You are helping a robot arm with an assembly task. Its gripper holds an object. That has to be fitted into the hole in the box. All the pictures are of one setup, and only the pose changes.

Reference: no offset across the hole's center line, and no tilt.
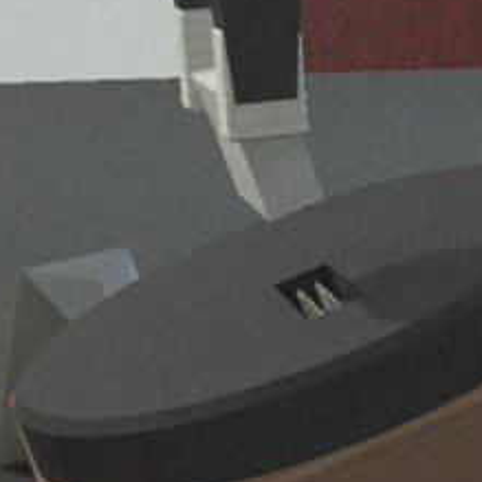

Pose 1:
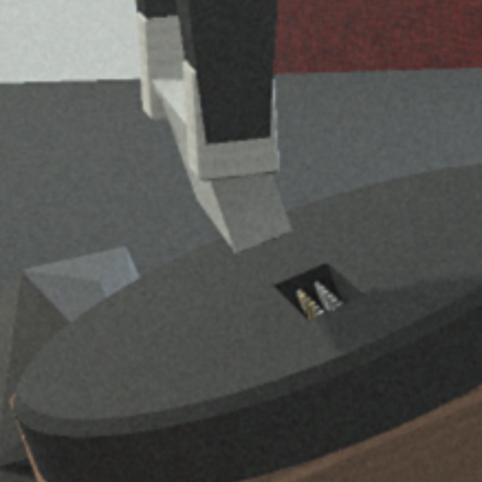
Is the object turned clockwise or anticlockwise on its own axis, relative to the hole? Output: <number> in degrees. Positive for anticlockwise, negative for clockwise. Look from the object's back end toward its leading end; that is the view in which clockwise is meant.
0
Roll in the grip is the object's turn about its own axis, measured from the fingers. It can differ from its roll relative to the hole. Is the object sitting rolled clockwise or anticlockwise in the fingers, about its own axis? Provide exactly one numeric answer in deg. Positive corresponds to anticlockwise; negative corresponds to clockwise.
0
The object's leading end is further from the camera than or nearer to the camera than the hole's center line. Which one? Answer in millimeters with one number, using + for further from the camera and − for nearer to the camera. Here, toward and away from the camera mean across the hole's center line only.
-6.4
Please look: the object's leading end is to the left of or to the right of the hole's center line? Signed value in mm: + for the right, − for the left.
-6.1
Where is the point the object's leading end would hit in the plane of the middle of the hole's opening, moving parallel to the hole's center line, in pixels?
(282, 316)
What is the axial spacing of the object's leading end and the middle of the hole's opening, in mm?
15.8

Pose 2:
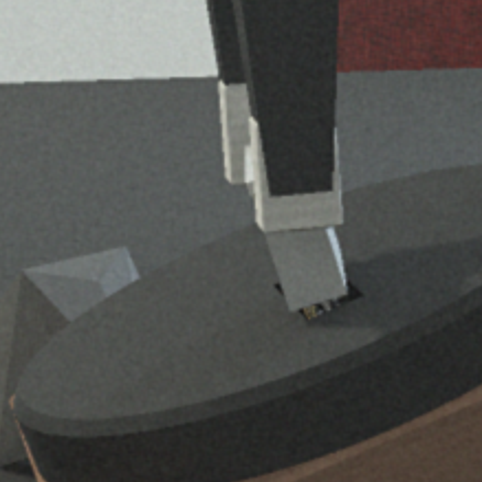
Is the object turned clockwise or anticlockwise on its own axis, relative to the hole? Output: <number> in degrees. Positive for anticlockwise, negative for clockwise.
-11
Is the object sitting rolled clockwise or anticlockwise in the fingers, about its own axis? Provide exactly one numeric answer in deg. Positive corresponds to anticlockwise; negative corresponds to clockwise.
-8
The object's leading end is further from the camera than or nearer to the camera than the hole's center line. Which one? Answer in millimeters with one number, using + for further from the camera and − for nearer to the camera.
-2.3
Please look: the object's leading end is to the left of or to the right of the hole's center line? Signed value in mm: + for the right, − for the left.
0.4
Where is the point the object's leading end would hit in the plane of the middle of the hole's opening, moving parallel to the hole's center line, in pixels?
(321, 293)
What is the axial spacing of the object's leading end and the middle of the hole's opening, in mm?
1.9

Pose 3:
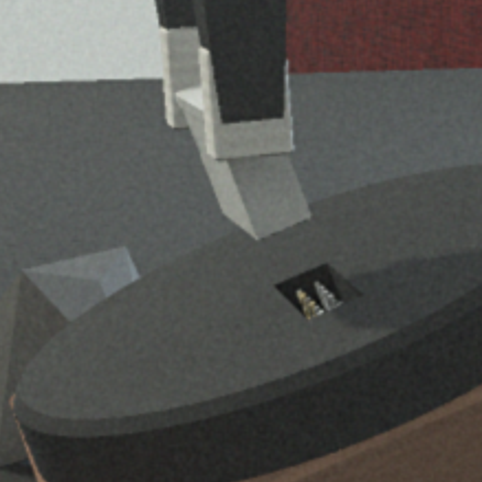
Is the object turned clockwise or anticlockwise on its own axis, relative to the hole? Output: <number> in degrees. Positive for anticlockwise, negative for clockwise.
2
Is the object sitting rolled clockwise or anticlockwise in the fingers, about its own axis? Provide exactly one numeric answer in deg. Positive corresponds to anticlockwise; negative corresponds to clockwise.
1
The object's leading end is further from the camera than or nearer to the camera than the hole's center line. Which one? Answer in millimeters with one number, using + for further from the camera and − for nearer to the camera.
-0.2
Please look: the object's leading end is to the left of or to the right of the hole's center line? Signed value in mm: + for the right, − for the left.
-3.0
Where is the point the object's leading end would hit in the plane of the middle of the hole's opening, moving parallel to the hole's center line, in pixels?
(298, 297)
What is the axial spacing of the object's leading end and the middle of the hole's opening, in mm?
13.1

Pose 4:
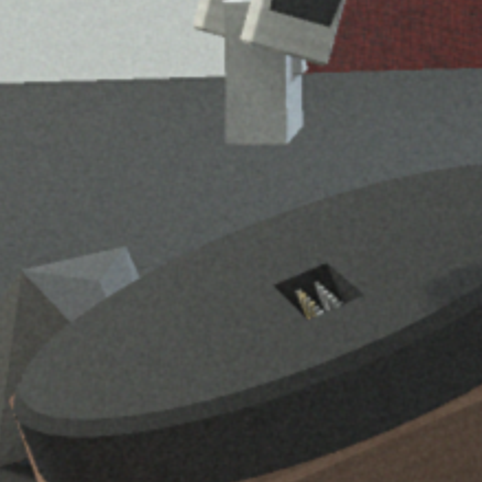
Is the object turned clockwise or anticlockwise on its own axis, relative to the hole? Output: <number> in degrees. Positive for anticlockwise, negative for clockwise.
-17
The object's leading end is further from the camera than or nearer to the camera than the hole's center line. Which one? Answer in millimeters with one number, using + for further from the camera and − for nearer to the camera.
-6.9
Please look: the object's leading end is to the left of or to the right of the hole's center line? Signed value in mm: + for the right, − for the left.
1.1
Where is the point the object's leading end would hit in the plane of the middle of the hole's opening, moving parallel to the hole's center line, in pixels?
(328, 299)
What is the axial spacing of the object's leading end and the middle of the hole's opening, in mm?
25.7

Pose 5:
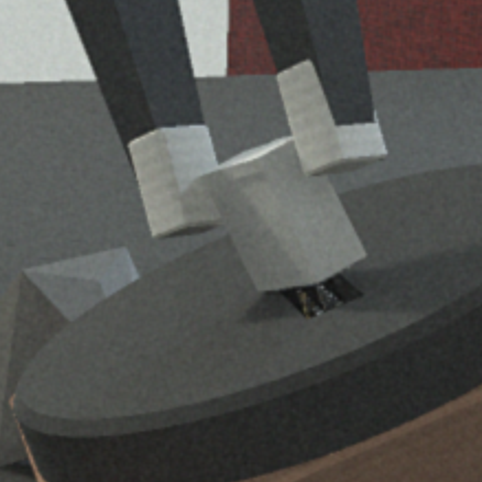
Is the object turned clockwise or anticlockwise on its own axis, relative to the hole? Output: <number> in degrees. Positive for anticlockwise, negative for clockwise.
15
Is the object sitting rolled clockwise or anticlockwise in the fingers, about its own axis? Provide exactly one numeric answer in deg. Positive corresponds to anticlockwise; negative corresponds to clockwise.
-26
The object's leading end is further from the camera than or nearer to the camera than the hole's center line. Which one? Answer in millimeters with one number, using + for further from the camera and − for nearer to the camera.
0.1
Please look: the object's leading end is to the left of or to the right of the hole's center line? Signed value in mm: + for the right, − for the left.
0.0
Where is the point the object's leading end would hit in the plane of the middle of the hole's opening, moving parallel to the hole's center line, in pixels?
(317, 289)
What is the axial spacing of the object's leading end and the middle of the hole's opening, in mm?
2.2

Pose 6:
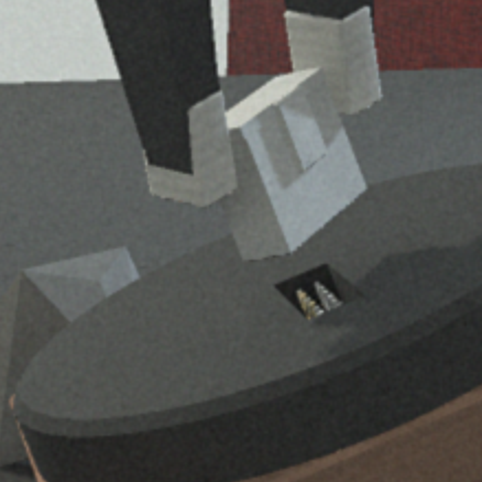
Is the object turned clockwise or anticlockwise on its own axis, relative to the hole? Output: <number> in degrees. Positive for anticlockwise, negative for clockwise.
-43
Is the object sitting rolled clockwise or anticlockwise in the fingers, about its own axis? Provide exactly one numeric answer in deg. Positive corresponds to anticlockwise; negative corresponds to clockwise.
12
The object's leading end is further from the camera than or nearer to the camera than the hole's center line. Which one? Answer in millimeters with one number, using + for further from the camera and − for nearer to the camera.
0.1
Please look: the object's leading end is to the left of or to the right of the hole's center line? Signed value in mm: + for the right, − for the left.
2.0
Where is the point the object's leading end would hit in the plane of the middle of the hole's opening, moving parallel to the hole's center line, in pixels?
(330, 285)
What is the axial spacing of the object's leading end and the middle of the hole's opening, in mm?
9.5

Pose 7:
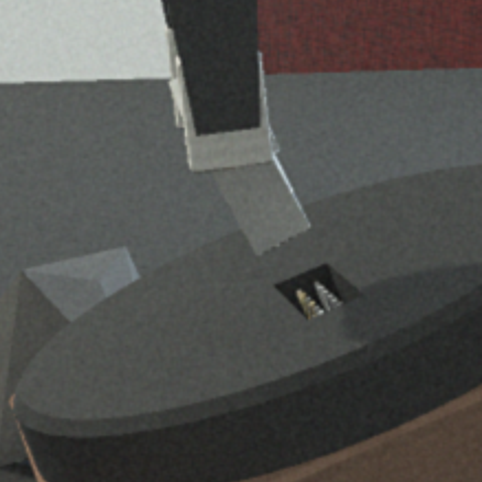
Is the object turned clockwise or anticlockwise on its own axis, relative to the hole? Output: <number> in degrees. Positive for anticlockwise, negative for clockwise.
-7
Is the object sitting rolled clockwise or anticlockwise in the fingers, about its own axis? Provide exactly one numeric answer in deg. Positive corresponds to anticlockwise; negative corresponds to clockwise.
-1
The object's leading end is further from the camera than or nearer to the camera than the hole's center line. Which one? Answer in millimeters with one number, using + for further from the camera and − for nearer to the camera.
-4.5
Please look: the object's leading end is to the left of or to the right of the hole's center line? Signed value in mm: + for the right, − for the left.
-2.2
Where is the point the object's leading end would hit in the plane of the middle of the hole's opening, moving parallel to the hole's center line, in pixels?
(305, 303)
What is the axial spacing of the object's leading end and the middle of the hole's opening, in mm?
14.8
